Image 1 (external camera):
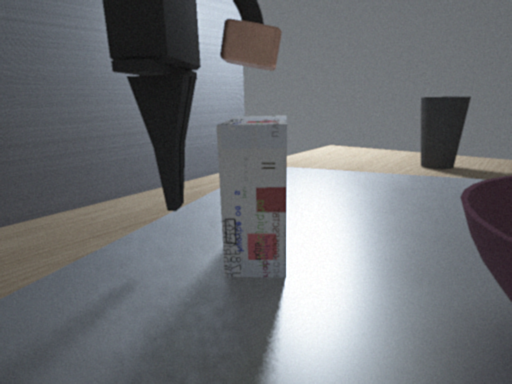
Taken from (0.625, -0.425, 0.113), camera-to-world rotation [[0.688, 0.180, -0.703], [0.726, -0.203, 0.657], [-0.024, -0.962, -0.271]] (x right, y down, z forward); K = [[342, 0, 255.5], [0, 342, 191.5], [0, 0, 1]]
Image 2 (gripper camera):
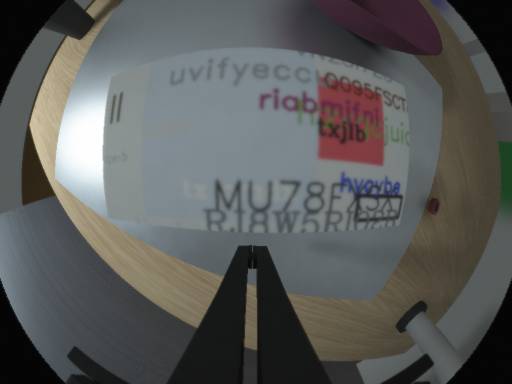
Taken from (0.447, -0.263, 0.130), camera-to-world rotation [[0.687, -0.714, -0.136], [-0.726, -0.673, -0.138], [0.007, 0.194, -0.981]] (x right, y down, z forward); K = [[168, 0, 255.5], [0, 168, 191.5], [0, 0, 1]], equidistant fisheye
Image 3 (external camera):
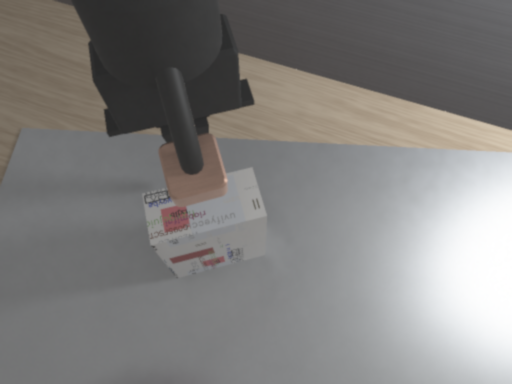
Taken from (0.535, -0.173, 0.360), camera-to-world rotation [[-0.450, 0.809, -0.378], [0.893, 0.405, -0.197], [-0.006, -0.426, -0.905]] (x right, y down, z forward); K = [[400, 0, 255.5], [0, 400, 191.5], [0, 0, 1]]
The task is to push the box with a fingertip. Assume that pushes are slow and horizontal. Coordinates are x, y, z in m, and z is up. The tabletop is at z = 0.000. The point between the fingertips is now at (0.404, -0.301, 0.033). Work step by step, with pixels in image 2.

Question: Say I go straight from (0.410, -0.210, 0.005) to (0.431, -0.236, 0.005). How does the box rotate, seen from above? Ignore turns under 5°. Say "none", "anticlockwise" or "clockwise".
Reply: Center of mass: (255, 148)
Path: (174, 150) to (214, 151)
Looking along the push, its line passes 0.001 m right of the center of mass.
That leaves almost no lever to turn it.
Answer: none
